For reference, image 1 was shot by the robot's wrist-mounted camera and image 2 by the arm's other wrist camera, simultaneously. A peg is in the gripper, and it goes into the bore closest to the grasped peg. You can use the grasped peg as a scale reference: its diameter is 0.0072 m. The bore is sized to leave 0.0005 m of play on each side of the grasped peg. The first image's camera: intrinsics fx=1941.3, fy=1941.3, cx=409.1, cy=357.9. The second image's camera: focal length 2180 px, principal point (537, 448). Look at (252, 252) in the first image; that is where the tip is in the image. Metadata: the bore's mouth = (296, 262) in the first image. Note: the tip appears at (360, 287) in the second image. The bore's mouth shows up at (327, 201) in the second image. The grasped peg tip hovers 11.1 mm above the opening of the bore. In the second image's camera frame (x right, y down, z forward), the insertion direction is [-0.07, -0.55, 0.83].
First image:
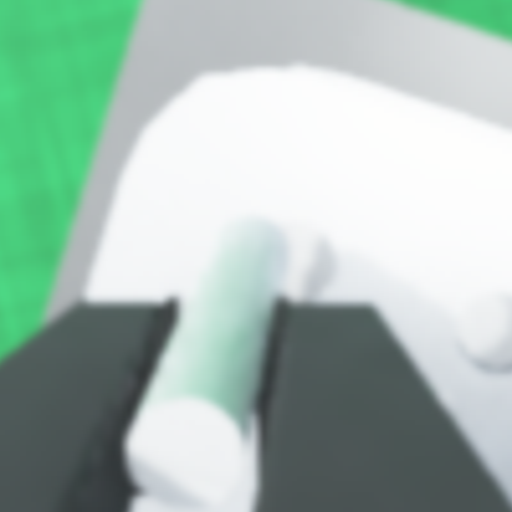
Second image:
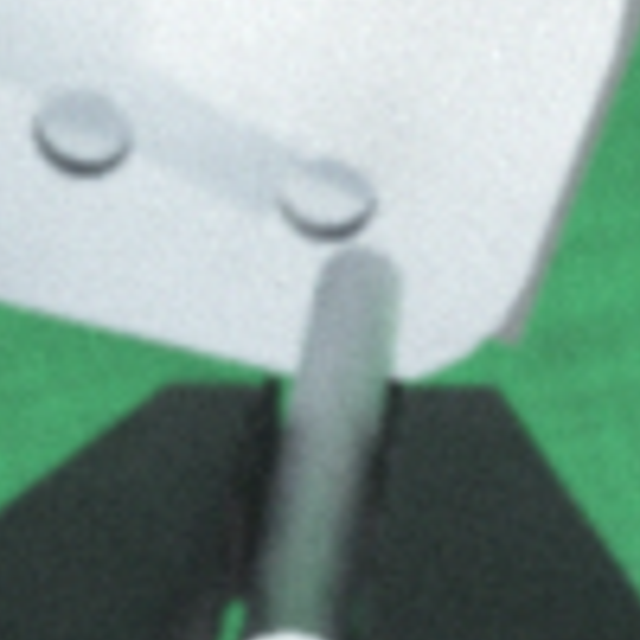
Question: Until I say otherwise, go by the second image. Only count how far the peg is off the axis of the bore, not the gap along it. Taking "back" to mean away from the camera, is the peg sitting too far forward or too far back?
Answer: too far back

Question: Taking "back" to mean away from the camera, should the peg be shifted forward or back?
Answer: forward

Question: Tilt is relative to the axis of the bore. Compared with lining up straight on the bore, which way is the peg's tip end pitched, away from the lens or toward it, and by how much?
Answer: Away from the lens, 6°

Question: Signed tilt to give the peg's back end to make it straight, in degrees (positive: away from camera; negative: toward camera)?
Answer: +6°
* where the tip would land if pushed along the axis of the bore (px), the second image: (360, 222)
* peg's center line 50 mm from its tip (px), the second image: (304, 612)
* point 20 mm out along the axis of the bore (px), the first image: (270, 286)
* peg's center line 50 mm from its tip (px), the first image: (199, 414)
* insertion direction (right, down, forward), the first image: [0.05, -0.15, 0.99]
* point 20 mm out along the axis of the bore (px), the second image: (323, 322)
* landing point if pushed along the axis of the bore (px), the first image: (268, 240)

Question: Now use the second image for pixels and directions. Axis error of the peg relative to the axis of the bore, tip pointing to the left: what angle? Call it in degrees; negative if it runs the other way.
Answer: -4

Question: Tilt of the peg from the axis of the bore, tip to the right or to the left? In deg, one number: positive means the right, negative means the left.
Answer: 4

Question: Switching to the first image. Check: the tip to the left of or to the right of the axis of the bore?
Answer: left

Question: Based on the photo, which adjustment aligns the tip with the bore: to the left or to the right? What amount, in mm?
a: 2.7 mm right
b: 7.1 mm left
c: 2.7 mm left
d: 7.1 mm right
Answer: a
